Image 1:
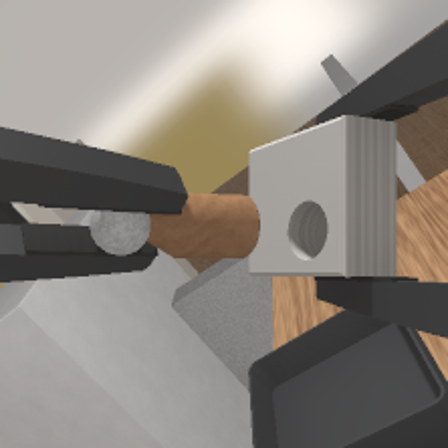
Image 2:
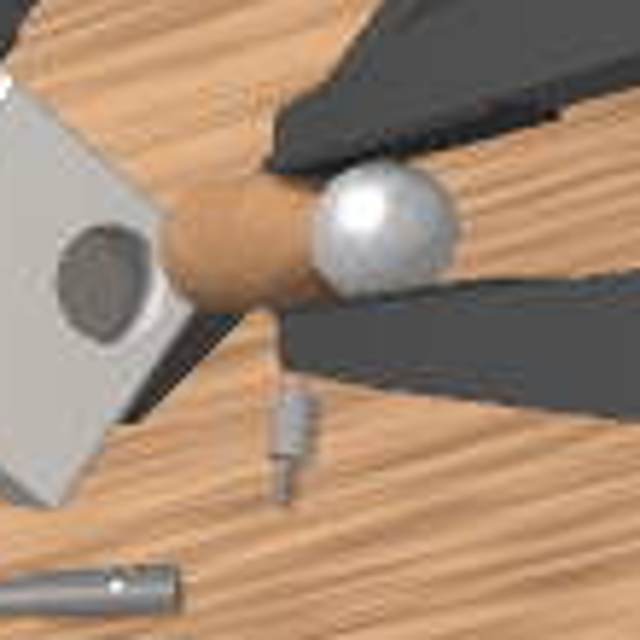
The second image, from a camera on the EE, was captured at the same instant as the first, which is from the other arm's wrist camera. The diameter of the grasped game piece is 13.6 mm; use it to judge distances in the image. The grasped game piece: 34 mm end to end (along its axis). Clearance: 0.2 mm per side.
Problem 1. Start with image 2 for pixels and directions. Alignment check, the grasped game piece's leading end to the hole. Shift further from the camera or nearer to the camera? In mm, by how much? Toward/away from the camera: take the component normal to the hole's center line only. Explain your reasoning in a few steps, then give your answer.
Image 2: leading end at (215, 246), hole at (111, 283)
Image 1: leading end at (244, 226), hole at (306, 230)
Let g be the gap along the axis, d the offset away from image 2's camera, and s the offset downward in image 2
s ≈ -2.1 mm
In image 2 it looks 11.1 mm out along the axis: 0.46 g + 0.89 d + 0.01 s = 11.1
In image 1 it looks 13.0 mm out along the axis: 0.77 g - 0.51 d + 0.39 s = 13.0
Solving: g = 19.5 mm, d = 2.4 mm
Final answer: Nearer, 2.4 mm
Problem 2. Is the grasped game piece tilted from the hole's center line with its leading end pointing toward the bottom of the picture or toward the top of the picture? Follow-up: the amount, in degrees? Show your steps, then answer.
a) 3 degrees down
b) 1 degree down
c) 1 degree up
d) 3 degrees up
Leading end at (215, 246)
30 mm back along its center line: (396, 230)
If it were straight, that would be at (402, 212)
The difference has a component of 16.6 px toward the bottom of the picture
At about 11.83 px/mm, that's 16.6 / 11.83 = 1.4 mm
Its tail end leans asin(1.4 / 30) = 3° that way, so its leading end points toward the top of the picture
Final answer: d
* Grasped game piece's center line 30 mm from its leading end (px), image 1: (111, 224)
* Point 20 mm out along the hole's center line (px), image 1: (234, 227)
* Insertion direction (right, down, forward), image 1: [0.92, 0.00, 0.39]
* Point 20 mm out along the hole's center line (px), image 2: (200, 270)
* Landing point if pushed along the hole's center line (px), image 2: (126, 262)
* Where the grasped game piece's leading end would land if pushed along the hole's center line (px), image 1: (316, 229)
